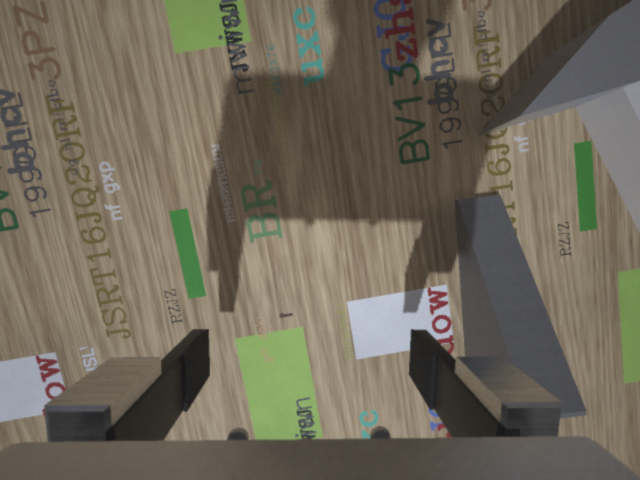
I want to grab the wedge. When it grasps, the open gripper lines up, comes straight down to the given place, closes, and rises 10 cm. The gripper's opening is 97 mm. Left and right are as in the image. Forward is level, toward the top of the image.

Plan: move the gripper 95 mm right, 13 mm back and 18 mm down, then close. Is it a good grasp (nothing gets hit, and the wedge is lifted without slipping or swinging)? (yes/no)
yes
